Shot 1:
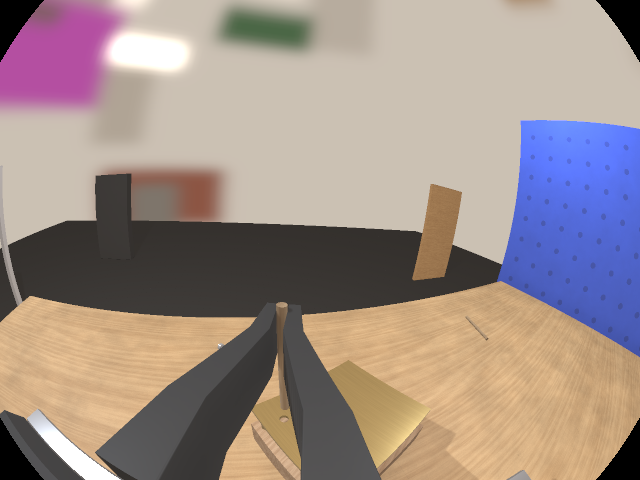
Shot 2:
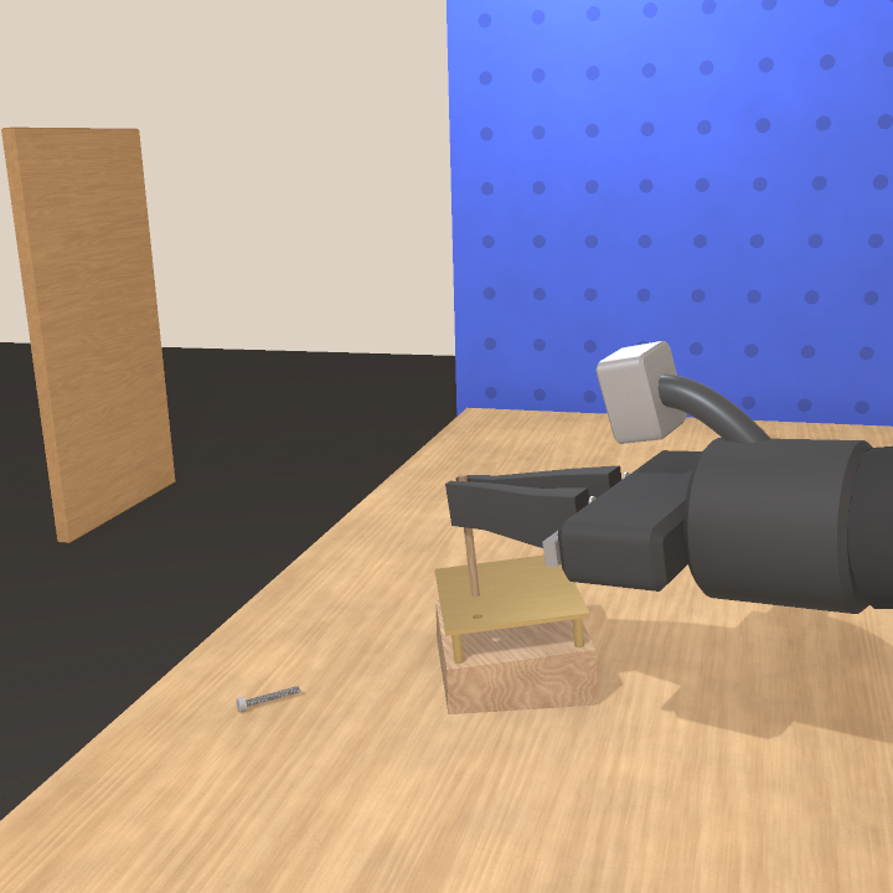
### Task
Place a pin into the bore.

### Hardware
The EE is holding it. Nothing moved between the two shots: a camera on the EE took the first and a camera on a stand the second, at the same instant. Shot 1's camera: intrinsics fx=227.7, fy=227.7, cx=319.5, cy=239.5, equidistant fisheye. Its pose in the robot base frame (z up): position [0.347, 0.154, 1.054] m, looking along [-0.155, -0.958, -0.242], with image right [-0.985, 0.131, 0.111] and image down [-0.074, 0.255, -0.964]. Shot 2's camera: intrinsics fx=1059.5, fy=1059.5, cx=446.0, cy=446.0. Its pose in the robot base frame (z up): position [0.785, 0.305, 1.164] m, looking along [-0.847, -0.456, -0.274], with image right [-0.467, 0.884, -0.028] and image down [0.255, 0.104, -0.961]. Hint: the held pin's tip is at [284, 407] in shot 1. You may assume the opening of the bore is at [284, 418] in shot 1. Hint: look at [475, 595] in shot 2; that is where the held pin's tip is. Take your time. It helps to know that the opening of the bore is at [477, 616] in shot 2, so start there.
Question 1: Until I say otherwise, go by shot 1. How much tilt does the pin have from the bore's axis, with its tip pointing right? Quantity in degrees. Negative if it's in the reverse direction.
0
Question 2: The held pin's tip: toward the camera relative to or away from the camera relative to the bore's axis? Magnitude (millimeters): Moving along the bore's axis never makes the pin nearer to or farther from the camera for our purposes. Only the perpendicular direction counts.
away, 0.3 mm
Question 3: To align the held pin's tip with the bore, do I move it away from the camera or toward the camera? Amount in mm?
toward, 0.3 mm
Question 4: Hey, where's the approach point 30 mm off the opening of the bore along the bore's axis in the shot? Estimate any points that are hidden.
[282, 385]
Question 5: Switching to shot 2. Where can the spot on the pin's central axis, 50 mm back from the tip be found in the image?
[465, 502]
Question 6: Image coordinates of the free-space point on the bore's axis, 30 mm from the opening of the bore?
[471, 562]
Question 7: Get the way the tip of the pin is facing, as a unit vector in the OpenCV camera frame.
[0.11, 0.95, 0.28]
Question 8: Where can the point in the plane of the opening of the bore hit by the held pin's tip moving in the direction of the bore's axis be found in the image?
[477, 616]
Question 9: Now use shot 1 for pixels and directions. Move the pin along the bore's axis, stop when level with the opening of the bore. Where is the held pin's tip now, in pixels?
[285, 418]
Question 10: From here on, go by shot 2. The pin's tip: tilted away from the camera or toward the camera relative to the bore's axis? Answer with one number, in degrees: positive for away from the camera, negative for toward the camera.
0
